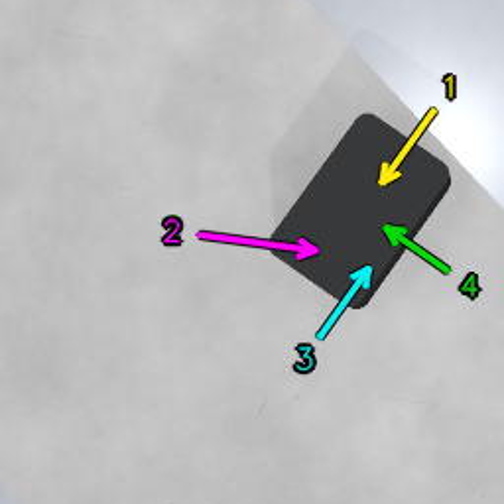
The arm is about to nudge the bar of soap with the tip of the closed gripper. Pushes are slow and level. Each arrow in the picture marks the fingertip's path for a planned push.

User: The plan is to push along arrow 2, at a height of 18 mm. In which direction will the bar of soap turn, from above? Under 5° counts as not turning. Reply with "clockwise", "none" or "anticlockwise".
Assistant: anticlockwise
